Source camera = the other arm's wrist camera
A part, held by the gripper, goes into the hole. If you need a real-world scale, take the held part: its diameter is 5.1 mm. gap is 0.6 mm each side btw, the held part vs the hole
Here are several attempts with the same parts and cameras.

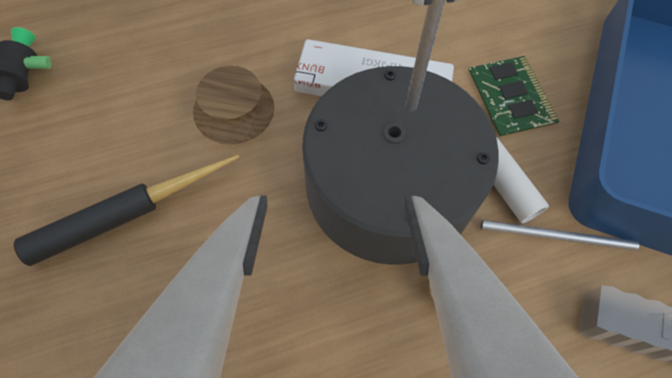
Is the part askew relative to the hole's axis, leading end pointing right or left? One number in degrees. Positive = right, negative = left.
0

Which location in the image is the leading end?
(410, 106)

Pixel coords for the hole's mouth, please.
(394, 132)

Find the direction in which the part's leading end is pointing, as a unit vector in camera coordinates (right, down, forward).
[-0.01, 0.43, 0.90]

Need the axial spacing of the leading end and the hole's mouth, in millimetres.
19.4 mm

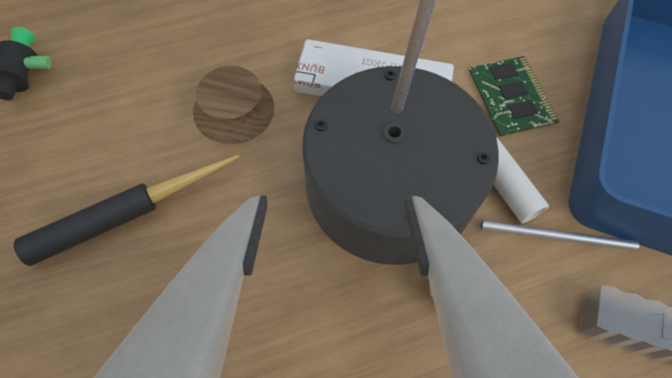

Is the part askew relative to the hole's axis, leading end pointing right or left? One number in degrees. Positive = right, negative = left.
-2

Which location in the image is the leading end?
(396, 108)

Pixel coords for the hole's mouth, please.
(394, 132)

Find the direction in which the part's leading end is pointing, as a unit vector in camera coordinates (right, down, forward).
[-0.08, 0.49, 0.87]

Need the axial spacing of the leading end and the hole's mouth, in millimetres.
19.7 mm
